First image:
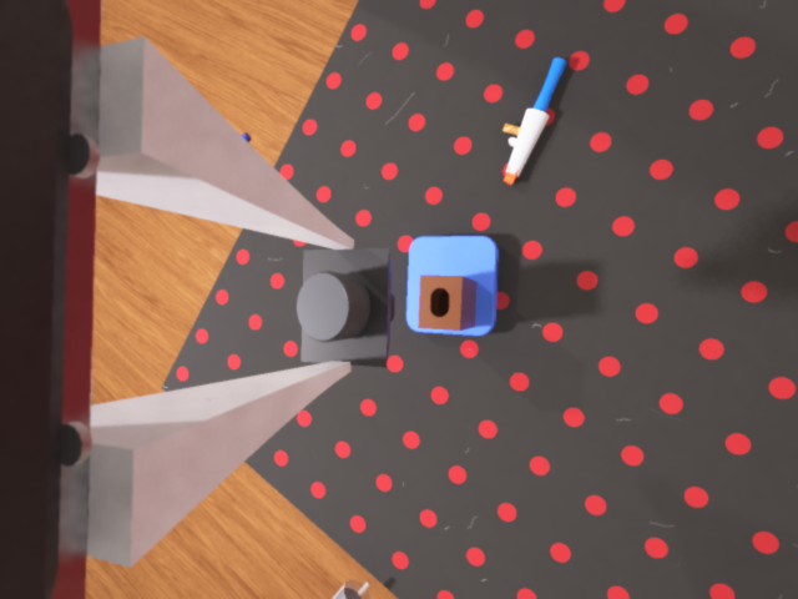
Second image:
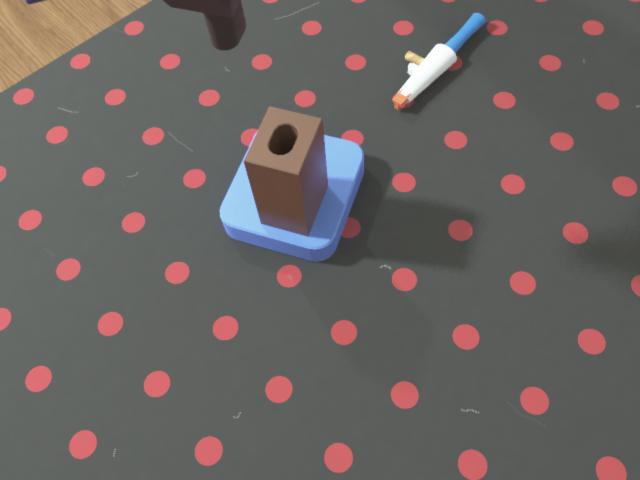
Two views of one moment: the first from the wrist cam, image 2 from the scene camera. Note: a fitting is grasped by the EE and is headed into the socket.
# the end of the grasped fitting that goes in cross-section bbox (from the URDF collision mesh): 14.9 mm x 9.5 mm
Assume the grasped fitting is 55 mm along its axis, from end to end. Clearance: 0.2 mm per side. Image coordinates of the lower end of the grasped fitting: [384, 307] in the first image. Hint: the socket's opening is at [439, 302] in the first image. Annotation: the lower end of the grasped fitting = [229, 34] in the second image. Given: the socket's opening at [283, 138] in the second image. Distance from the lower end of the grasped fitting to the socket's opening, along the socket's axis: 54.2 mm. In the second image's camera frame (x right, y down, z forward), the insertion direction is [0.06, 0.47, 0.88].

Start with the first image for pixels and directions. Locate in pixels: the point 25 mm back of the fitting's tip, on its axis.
[360, 306]
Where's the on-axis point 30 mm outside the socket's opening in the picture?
[425, 301]
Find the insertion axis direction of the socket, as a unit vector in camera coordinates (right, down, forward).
[0.33, 0.01, 0.94]
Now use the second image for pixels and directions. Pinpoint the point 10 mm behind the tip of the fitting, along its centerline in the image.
[222, 9]
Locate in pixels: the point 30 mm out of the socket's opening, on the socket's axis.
[274, 86]
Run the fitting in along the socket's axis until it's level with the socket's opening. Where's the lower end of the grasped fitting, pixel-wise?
[254, 138]
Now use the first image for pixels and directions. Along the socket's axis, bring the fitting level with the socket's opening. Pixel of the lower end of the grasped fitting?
[418, 307]
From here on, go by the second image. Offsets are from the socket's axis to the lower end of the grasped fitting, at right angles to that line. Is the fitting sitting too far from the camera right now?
Yes
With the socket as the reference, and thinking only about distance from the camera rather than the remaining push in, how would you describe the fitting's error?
Further from the camera than the target
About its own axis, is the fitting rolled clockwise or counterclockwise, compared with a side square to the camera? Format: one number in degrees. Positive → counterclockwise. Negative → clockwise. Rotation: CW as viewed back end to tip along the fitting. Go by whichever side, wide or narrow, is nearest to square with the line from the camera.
-32
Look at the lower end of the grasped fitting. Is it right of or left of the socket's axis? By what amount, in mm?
11 mm left
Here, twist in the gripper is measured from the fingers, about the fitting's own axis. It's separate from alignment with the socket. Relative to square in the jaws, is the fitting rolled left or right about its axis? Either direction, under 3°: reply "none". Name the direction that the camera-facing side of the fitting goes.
none
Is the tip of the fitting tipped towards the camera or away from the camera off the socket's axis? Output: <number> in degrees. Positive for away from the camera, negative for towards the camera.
0
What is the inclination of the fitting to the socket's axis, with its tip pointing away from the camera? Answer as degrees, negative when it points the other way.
0
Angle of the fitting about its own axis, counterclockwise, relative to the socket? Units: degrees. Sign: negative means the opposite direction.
1
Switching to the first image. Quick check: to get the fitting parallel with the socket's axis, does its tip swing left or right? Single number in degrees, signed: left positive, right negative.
1
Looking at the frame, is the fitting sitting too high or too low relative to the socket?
Too low
